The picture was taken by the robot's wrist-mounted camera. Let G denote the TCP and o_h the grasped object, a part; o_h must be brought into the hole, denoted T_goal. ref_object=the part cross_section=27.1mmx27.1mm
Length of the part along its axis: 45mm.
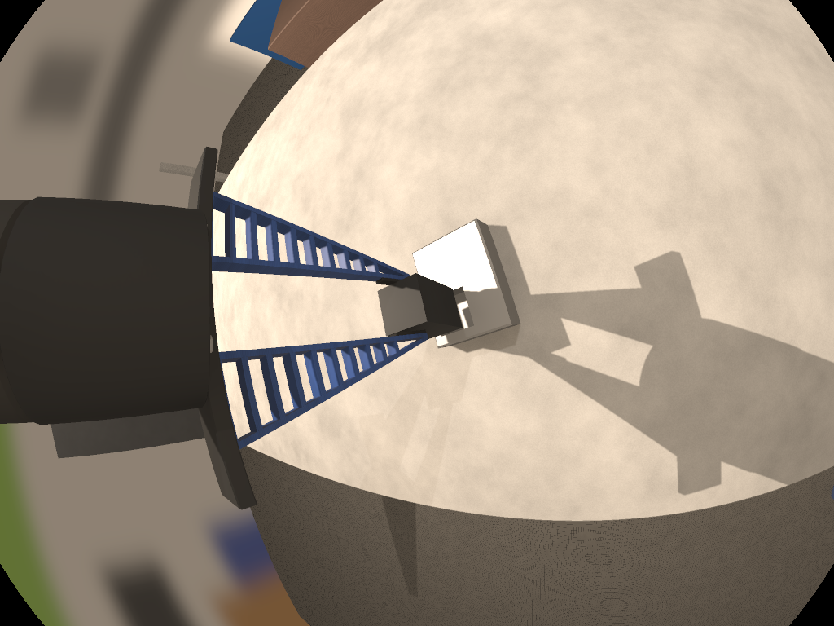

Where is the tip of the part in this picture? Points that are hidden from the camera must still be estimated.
x=439, y=314
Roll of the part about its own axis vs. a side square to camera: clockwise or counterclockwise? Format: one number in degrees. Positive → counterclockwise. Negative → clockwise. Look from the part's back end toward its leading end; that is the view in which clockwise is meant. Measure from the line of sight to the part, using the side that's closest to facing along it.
30
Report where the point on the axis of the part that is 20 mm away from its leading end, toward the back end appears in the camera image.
x=424, y=310
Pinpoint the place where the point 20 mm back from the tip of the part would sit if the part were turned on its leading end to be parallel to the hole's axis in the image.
x=421, y=314
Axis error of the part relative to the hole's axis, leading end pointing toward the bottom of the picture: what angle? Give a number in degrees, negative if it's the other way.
7
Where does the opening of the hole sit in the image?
x=451, y=312
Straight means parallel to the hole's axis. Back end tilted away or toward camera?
toward
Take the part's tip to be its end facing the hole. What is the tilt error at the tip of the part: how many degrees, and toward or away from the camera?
5° away from the camera
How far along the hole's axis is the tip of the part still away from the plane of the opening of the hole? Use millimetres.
8.8 mm
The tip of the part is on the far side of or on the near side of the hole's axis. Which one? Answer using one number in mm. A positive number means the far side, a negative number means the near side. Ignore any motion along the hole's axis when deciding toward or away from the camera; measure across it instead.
3.9
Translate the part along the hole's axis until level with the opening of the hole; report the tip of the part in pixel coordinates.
x=446, y=314
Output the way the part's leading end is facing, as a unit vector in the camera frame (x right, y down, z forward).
[0.53, 0.11, 0.84]
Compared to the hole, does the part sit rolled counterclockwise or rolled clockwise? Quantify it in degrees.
counterclockwise, 1°
